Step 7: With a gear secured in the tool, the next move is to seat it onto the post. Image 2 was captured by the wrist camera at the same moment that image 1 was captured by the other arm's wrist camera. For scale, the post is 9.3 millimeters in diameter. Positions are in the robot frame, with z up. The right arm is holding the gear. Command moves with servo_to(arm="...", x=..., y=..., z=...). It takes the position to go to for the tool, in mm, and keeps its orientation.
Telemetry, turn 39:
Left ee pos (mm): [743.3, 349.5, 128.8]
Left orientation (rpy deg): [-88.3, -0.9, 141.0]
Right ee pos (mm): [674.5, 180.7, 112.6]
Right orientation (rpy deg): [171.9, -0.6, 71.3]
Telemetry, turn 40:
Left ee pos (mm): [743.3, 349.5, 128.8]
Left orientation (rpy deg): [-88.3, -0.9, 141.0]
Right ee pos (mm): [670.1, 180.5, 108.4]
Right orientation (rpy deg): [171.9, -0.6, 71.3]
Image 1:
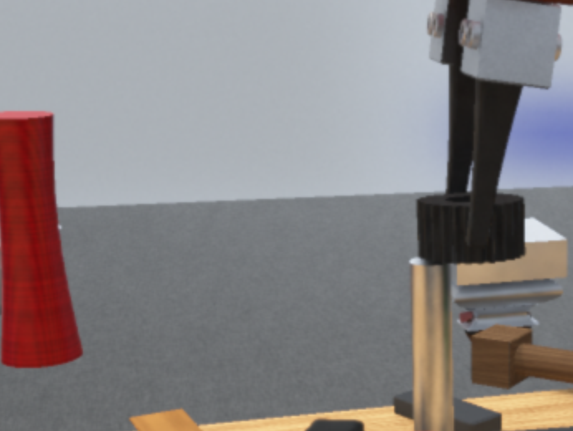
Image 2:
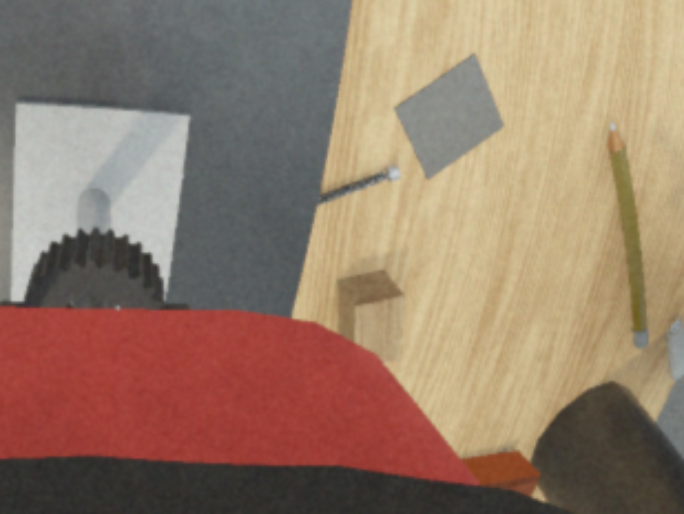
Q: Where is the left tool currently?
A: [743.3, 349.5, 128.8]
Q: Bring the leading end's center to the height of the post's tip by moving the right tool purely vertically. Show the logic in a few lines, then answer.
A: Now at [670.1, 180.5, 108.4]
Move by [0.0, 0.0, -1.0]
x: 670.1 + 0.0 = 670.1
y: 180.5 + 0.0 = 180.5
z: 108.4 - 1.0 = 107.4
Answer: servo_to(arm="right", x=670.1, y=180.5, z=107.4)
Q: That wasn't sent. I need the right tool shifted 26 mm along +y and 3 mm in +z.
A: servo_to(arm="right", x=670.1, y=206.5, z=111.4)
